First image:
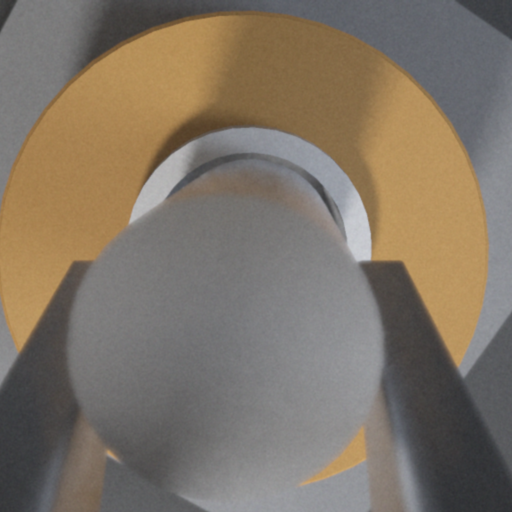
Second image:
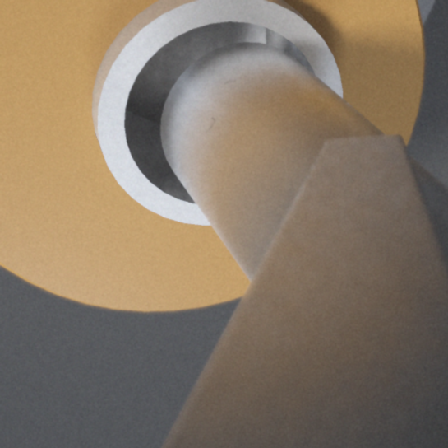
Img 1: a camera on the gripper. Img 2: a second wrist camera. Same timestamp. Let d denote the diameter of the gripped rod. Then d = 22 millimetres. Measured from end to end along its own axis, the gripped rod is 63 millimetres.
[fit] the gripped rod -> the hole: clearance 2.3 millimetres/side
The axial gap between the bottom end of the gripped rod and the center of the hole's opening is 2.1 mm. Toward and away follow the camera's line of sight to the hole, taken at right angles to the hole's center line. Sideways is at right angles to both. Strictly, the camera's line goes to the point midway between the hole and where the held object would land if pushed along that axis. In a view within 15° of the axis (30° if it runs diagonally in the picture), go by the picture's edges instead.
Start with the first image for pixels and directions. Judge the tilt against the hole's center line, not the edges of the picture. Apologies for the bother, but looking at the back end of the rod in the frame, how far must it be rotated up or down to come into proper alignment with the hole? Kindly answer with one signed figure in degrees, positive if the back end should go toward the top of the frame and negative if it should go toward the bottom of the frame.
-5°
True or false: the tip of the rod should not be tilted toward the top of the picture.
False
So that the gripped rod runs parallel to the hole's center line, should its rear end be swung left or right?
right
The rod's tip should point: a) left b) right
a
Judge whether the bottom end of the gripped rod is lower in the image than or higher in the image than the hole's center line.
higher
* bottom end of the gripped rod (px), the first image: (250, 243)
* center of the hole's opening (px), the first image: (249, 251)
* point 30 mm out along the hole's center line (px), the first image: (256, 311)
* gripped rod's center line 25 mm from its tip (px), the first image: (244, 271)
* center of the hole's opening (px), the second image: (226, 119)
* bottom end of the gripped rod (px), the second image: (243, 124)
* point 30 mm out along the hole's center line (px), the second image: (301, 242)
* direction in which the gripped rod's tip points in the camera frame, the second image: [-0.47, -0.52, 0.72]
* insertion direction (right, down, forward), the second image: [-0.40, -0.58, 0.71]
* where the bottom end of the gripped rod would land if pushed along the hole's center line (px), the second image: (238, 117)
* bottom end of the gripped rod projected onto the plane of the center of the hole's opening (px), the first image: (250, 240)
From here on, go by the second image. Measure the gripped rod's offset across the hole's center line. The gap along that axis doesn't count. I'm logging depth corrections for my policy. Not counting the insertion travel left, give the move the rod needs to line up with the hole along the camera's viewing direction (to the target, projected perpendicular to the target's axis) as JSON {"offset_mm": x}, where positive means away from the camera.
{"offset_mm": -1}
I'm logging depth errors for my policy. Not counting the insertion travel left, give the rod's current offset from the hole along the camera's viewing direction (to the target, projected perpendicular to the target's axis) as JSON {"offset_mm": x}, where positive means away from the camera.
{"offset_mm": 1}
